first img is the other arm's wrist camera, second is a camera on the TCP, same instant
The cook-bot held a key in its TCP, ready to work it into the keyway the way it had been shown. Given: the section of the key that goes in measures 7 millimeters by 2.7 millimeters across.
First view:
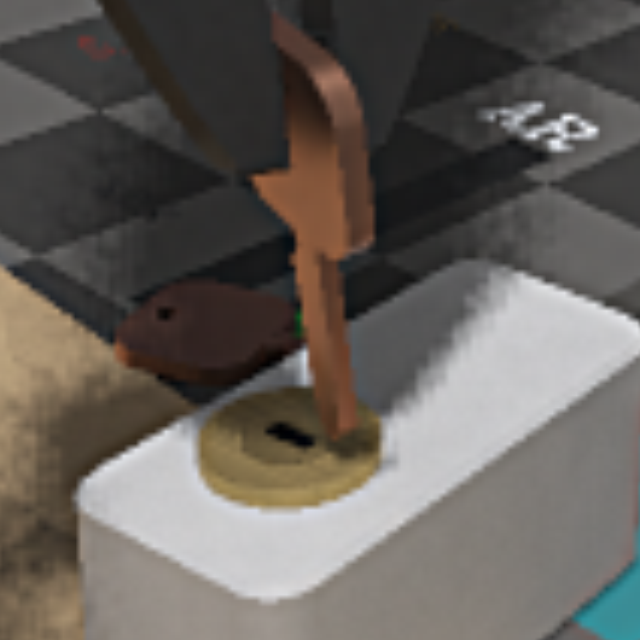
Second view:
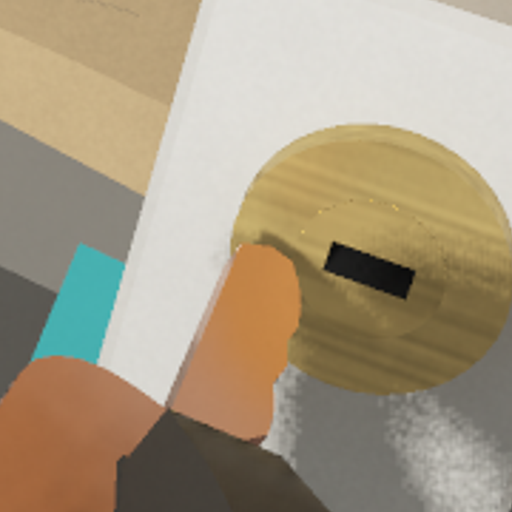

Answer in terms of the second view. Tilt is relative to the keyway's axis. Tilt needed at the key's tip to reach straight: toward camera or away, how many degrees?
Toward, 8°
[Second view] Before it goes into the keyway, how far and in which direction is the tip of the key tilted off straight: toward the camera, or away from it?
8° away from the camera
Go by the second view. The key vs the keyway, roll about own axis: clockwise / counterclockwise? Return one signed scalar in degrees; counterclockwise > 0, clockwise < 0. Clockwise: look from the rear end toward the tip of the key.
-17
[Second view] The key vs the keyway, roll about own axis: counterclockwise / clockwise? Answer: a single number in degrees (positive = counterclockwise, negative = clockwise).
-17
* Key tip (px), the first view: (338, 433)
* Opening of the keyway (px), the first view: (291, 436)
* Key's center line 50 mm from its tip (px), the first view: (295, 107)
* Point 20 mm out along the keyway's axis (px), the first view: (289, 306)
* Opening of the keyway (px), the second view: (369, 270)
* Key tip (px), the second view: (272, 265)
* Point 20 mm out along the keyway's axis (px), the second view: (332, 407)
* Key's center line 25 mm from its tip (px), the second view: (220, 407)
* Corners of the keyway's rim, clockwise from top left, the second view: (332, 240), (416, 270), (406, 299), (322, 270)
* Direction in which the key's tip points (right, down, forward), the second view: [0.18, -0.17, 0.97]
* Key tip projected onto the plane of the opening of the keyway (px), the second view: (280, 245)
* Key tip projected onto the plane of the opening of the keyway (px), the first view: (338, 454)
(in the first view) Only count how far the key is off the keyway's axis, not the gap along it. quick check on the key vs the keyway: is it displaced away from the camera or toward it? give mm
toward the camera, 5 mm
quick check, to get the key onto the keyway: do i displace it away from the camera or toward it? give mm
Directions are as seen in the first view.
away from the camera, 5 mm
